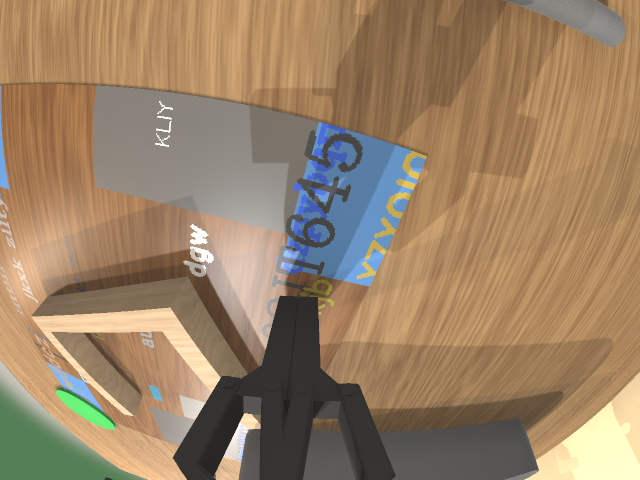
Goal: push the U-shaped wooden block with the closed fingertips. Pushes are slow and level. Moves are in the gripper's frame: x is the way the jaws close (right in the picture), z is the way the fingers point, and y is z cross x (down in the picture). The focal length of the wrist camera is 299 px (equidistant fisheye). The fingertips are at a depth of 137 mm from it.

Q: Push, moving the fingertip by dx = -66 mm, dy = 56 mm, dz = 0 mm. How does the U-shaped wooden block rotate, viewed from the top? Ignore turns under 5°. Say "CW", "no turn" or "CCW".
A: CW

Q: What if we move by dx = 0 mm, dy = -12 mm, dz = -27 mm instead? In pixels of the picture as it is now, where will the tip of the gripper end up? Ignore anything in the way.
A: (292, 335)

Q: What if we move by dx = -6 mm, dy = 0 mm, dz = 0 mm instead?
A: (285, 307)
